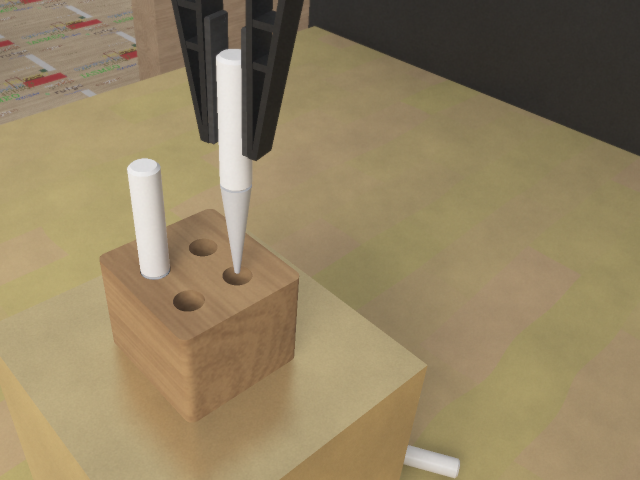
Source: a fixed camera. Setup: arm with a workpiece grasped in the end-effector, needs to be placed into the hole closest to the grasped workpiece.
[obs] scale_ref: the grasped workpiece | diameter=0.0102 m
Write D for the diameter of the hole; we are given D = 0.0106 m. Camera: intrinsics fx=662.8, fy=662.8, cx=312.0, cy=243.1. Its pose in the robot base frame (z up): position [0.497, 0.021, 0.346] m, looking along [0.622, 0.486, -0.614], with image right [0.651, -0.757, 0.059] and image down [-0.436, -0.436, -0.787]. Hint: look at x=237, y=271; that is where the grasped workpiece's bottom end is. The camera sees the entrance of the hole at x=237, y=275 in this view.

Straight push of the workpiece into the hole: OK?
Yes. It's lined up and straight, so push it straight in.

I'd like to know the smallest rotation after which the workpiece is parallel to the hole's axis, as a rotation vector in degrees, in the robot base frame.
[0, 0, 0]

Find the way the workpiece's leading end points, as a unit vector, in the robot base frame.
[0.00, 0.00, -1.00]

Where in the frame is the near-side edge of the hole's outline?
x=237, y=285

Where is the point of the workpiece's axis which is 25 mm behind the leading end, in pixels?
x=236, y=213

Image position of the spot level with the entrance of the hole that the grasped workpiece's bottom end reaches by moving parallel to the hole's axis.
x=237, y=275
